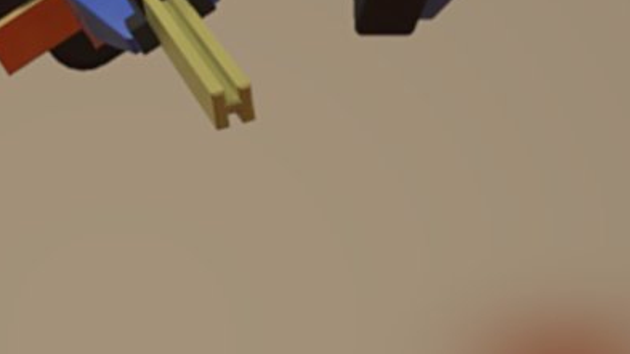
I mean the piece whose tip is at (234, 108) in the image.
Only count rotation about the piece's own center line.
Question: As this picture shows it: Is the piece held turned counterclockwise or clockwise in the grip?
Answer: clockwise
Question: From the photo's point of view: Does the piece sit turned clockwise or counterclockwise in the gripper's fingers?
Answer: clockwise
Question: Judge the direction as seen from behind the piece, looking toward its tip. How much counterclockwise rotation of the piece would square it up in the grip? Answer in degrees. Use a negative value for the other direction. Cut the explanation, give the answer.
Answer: -19
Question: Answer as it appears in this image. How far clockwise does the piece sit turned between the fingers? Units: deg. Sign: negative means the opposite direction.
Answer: 19
